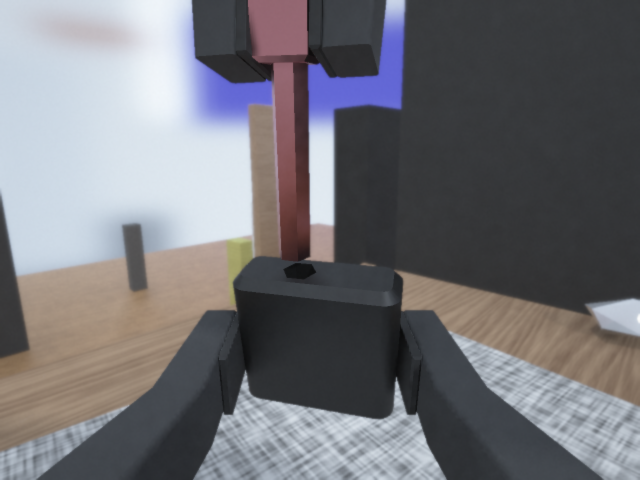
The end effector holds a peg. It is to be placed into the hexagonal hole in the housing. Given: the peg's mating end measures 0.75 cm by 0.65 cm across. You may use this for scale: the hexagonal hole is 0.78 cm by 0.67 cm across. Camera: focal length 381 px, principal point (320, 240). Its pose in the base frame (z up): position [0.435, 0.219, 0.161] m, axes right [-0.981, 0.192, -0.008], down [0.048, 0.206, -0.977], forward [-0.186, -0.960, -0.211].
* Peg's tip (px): (294, 255)
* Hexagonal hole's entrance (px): (299, 270)
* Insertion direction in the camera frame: [0.03, 0.90, 0.44]
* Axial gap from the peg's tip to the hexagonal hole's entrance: 3.0 mm
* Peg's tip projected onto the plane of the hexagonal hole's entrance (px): (295, 267)
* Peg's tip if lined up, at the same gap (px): (298, 258)
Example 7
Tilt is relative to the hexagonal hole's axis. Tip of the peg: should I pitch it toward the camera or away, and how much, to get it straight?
Away, 5°
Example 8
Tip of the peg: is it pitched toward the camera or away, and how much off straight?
Toward, 5°
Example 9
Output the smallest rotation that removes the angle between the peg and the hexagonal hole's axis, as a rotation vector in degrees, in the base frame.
[-5, 2, 0]
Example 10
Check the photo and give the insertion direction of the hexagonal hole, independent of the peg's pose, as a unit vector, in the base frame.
[-0.07, -0.23, -0.97]
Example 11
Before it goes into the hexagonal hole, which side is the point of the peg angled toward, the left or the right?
It's angled toward the left.
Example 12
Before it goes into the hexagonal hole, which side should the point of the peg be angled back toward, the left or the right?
It should be angled back toward the right.
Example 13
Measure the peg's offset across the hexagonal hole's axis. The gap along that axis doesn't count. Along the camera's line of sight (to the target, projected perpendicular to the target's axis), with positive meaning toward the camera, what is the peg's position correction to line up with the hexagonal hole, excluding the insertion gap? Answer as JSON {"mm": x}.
{"mm": 1.8}
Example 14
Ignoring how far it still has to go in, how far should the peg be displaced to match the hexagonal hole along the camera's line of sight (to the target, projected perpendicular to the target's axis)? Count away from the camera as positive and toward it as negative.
-1.8 mm
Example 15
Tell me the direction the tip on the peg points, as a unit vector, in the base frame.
[-0.02, -0.15, -0.99]
